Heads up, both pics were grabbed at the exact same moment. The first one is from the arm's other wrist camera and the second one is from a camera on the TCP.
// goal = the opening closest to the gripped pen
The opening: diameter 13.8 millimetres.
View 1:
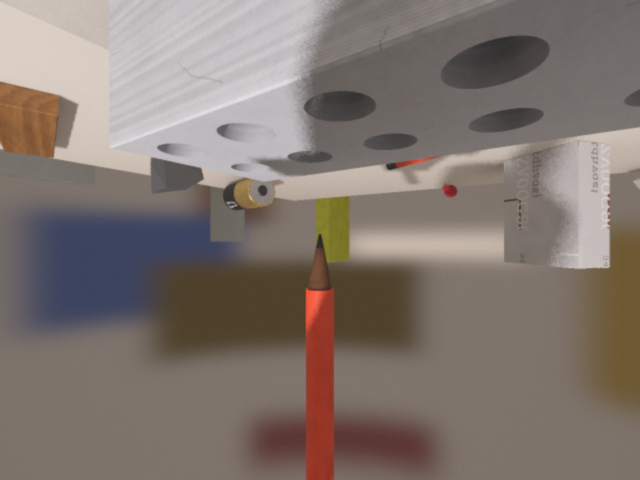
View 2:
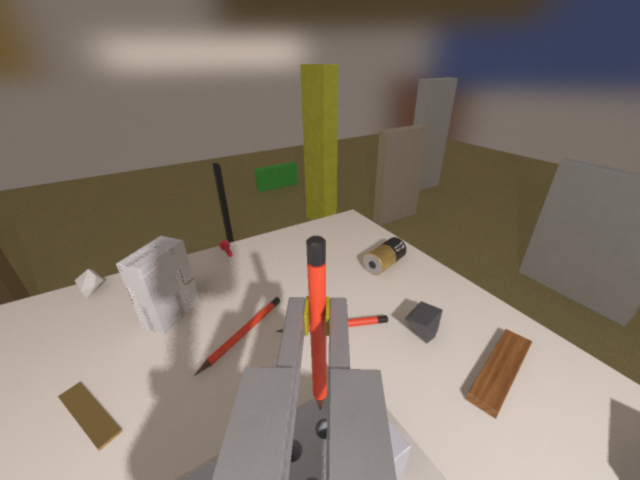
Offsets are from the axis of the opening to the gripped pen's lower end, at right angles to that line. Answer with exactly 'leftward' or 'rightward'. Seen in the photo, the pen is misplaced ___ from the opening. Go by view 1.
rightward

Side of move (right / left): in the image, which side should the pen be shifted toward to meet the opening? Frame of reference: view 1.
Left

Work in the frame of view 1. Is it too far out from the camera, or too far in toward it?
Too far in toward the camera, 1 mm.

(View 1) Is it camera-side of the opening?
Yes.

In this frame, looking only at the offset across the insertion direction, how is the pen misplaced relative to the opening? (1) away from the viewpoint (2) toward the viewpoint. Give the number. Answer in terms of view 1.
2
